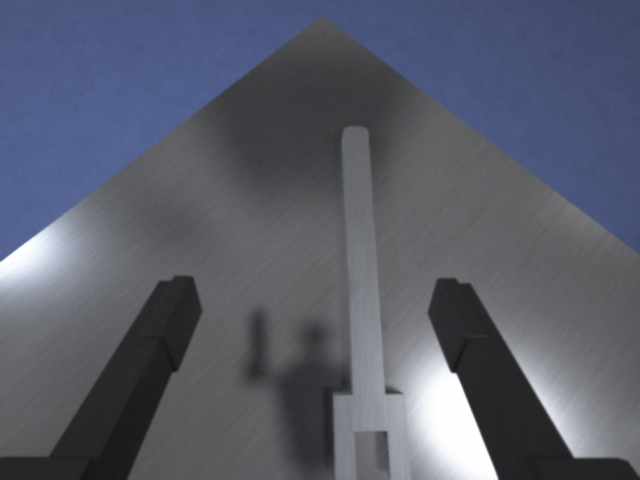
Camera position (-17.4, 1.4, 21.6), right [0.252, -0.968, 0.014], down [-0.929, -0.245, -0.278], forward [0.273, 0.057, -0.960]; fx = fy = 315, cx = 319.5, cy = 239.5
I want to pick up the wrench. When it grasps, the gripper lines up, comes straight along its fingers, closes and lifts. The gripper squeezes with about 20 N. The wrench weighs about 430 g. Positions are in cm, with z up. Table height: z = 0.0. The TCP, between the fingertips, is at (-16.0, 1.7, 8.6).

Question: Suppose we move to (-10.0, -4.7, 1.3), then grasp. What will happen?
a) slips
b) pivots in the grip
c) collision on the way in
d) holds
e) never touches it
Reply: c
